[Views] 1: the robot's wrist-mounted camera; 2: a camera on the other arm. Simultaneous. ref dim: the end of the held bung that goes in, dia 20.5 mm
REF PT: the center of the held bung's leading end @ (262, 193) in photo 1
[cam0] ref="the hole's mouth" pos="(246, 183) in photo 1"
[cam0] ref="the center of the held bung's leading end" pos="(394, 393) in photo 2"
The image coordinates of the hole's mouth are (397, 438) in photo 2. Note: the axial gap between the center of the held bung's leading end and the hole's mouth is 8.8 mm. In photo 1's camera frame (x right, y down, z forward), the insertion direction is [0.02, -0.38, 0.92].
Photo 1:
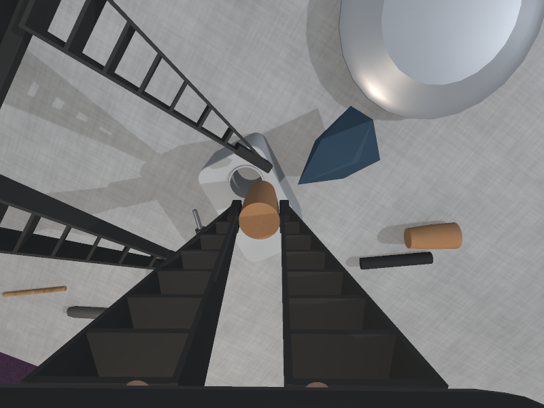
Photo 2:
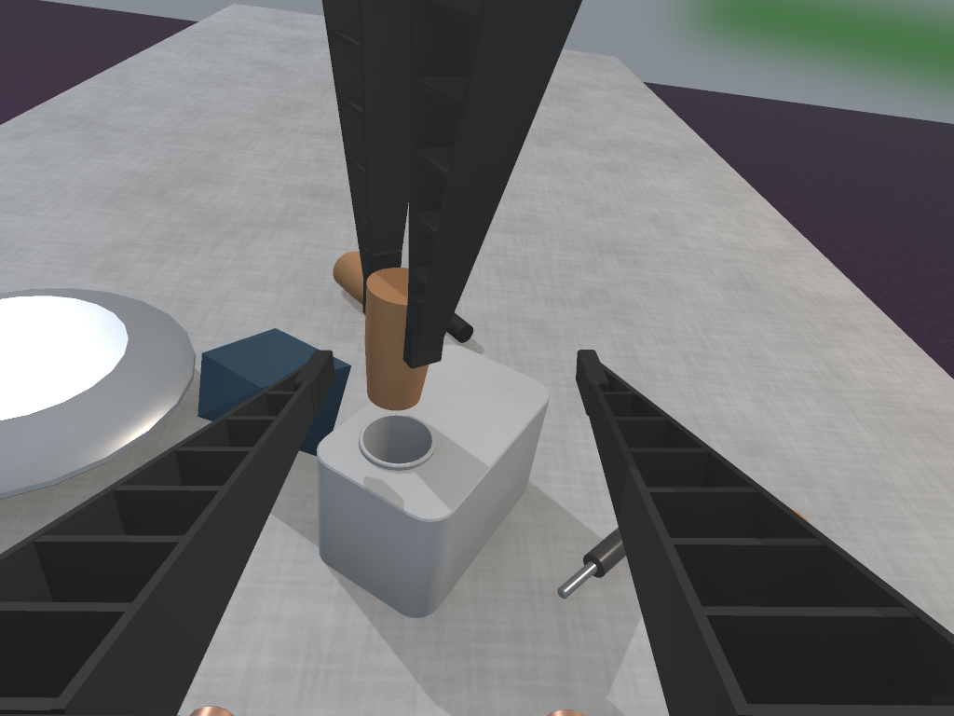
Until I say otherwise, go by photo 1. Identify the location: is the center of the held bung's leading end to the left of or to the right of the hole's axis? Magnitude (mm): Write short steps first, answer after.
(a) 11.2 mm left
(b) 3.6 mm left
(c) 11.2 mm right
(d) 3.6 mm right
Leading end at (262, 193), hole at (246, 183)
Gap along the axis ≈ 8.8 mm
Pushed straight in, it lands at (262, 188)
Its miss has a component of 17.1 px to the right
Scale that way ≈ 1.52 px/mm
Offset = 17.1 / 1.52 = 11.2 mm
=> c
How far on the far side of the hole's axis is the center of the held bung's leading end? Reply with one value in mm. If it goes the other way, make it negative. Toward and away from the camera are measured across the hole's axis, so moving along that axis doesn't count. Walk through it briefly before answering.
Photo 1: leading end at (262, 193), hole at (246, 183)
Photo 2: leading end at (394, 393), hole at (397, 438)
Let g be the gap along the axis, d the offset away from photo 1's camera, and s the offset to the right in photo 1
s ≈ 11.2 mm
In photo 1 it looks 3.3 mm out along the axis: 0.34 g + 0.94 d - 0.07 s = 3.3
In photo 2 it looks 14.0 mm out along the axis: 0.72 g + 0.21 d + 0.66 s = 14.0
Solving: g = 8.8 mm, d = 1.1 mm
=> 1.1
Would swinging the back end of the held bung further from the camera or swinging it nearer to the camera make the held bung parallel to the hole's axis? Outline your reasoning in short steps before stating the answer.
Leading end at (262, 193)
30 mm back along its center line: (260, 214)
If it were straight, that would be at (259, 212)
The difference has a component of 1.7 px further from the camera
At about 1.66 px/mm, that's 1.7 / 1.66 = 1.0 mm
Its back end leans asin(1.0 / 30) = 2° that way, so its leading end points nearer to the camera
=> nearer
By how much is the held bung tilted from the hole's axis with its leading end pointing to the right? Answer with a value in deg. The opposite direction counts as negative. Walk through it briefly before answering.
Leading end at (262, 193)
30 mm back along its center line: (260, 214)
If it were straight, that would be at (259, 212)
The difference has a component of 0.7 px to the right
At about 1.82 px/mm, that's 0.7 / 1.82 = 0.4 mm
Its back end leans asin(0.4 / 30) = 1° that way, so its leading end points to the left
=> -1
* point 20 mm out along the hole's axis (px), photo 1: (243, 193)
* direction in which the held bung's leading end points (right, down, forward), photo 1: [0.01, -0.42, 0.91]
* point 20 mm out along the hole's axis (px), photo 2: (401, 388)
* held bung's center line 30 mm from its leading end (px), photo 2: (402, 312)
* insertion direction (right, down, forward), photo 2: [-0.13, 0.80, 0.58]
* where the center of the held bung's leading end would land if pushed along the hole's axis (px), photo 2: (392, 414)
